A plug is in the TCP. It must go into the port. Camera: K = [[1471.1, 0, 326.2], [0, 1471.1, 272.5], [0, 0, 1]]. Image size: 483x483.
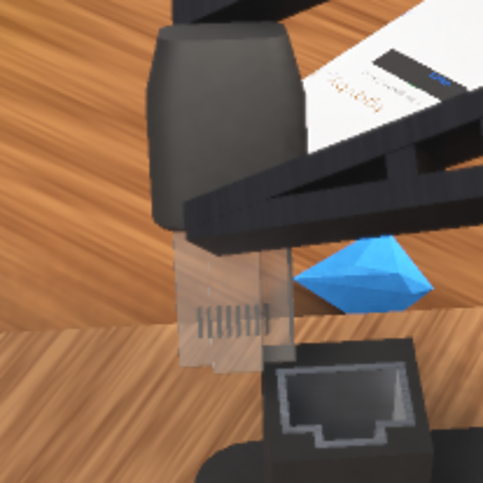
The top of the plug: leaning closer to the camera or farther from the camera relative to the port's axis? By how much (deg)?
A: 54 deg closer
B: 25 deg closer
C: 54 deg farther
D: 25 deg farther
D

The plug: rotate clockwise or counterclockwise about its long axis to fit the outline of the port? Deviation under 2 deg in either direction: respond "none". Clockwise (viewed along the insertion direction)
none

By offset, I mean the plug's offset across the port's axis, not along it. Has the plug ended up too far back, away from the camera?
No

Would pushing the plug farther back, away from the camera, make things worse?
No

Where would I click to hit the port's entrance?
(344, 397)

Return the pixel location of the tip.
(236, 353)

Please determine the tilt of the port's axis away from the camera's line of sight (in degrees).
41

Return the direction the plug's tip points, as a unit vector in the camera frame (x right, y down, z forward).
[0.02, 0.94, 0.34]

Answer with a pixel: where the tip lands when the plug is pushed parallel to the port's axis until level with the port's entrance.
(237, 407)

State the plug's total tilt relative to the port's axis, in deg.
25
